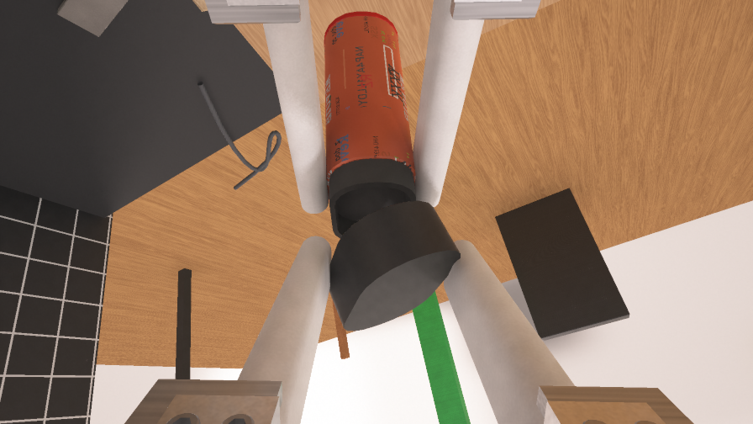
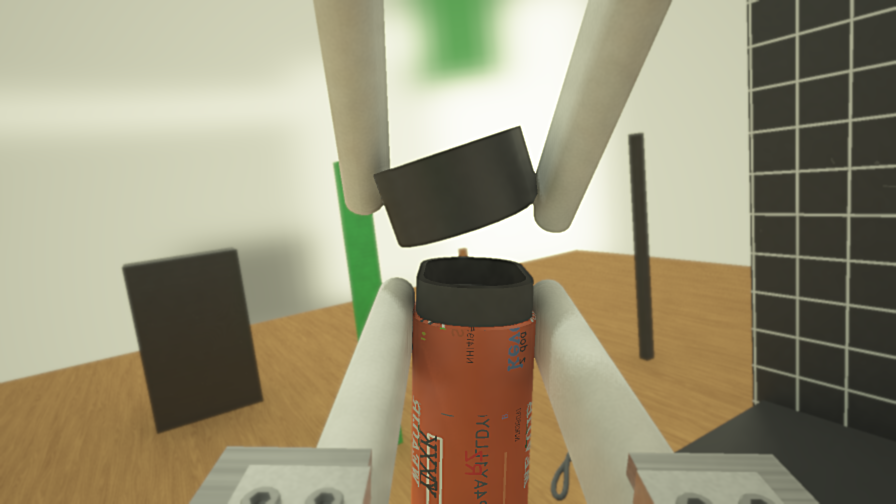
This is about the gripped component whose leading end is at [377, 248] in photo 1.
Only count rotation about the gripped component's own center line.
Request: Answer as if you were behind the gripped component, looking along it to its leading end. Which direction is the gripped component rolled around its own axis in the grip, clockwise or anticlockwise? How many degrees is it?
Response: 15° clockwise
